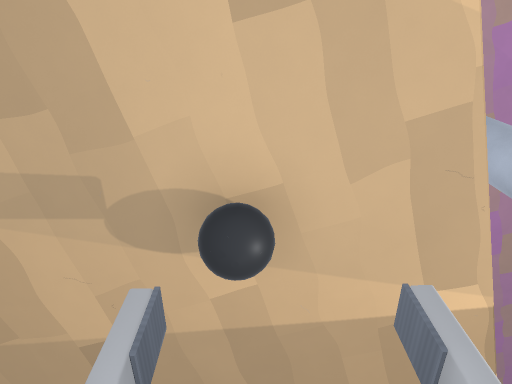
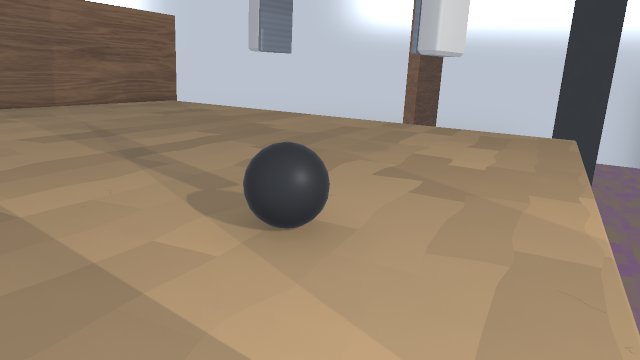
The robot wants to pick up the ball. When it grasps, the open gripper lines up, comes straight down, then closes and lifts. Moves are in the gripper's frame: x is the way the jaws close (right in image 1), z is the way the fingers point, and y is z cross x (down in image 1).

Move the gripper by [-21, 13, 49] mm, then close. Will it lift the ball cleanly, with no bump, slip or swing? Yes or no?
No

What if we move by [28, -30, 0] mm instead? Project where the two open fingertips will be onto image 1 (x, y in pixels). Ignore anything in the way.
[229, 245] and [485, 242]

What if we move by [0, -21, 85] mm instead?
[192, 179] and [350, 177]
